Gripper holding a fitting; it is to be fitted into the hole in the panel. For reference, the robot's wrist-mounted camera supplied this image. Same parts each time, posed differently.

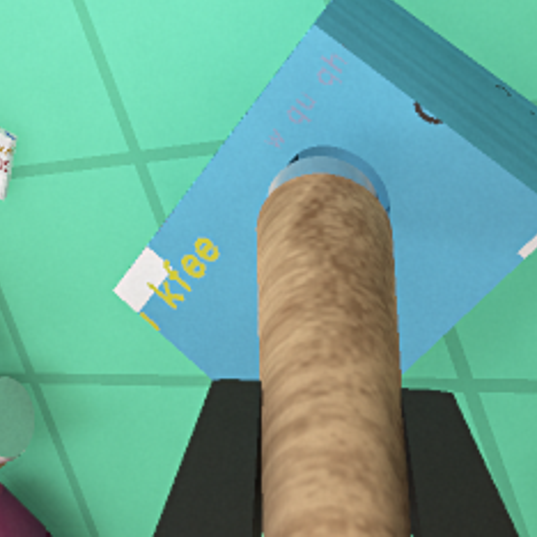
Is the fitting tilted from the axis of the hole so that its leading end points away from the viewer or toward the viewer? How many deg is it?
Away, 9.3 deg
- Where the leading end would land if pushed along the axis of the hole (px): (334, 179)

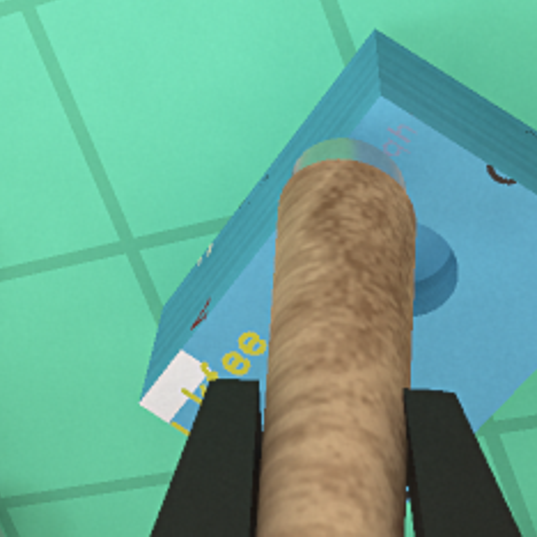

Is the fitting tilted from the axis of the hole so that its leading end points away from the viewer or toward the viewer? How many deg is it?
Toward, 2.4 deg
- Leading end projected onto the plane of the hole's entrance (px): (347, 182)

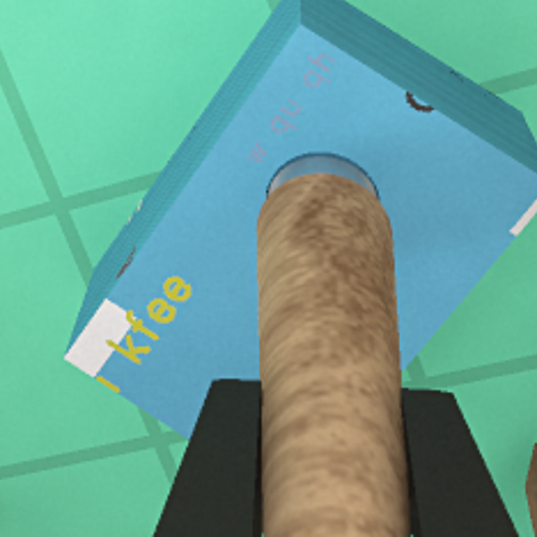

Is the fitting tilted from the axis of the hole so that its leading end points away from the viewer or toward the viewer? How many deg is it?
0.0 deg
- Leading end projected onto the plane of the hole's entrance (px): (322, 203)

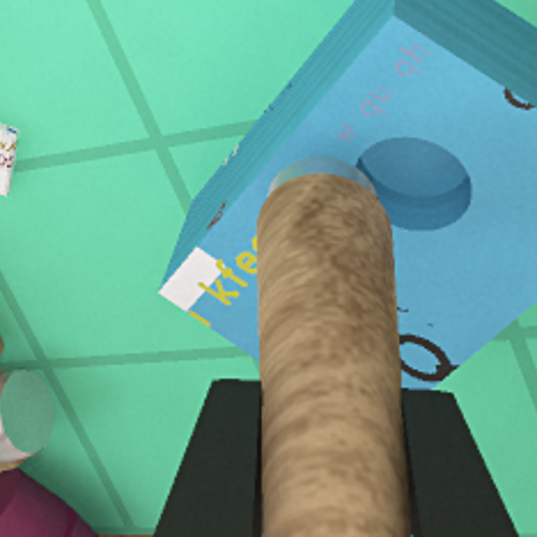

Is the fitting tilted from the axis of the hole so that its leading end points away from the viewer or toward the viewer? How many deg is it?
Away, 10.4 deg
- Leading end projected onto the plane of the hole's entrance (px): (325, 187)

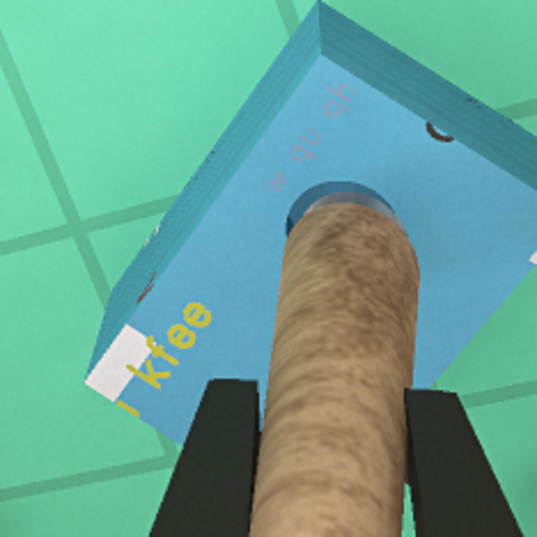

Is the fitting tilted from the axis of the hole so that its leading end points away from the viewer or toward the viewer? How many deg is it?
Away, 8.6 deg
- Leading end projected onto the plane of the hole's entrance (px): (352, 238)

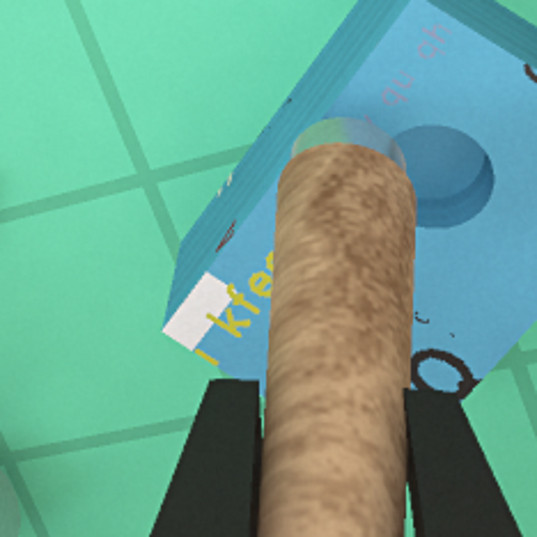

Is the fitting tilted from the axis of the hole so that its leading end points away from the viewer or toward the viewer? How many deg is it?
Toward, 8.5 deg
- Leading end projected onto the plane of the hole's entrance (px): (347, 156)
